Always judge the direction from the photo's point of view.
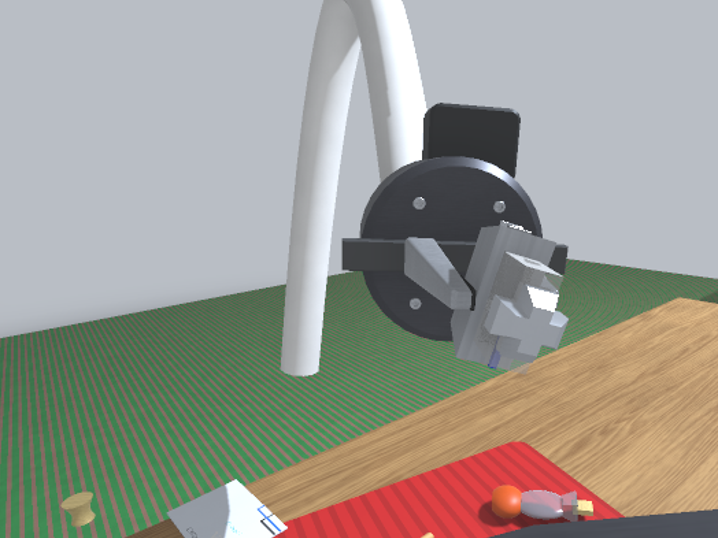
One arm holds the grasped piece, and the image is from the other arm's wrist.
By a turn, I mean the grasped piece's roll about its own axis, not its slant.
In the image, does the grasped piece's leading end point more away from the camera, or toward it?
toward
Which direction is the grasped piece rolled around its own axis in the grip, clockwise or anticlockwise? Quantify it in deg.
clockwise, 14.1 degrees
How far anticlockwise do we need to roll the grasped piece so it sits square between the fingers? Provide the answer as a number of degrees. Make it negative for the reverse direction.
14.1
